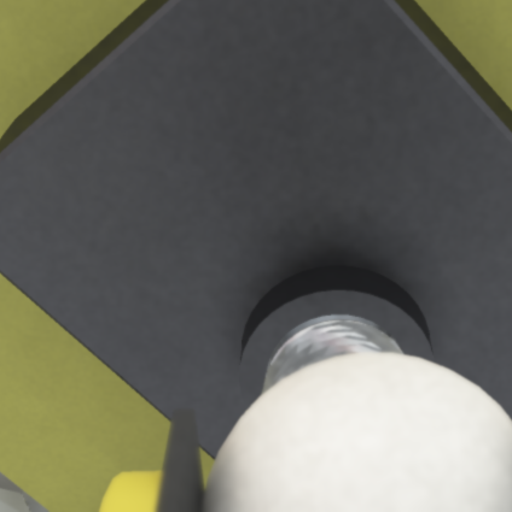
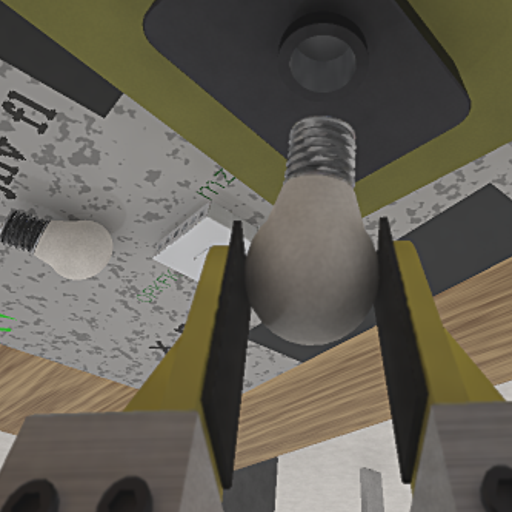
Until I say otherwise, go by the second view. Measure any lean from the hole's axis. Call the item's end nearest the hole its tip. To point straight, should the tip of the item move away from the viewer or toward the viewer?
away
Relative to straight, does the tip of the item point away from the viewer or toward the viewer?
toward
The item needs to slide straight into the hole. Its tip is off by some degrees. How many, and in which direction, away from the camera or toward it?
14 degrees, toward the camera.
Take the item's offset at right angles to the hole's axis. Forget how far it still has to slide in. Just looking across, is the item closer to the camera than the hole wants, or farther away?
farther away
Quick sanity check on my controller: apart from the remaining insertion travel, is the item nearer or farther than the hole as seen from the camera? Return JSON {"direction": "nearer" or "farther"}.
{"direction": "farther"}
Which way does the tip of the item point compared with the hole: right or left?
Right
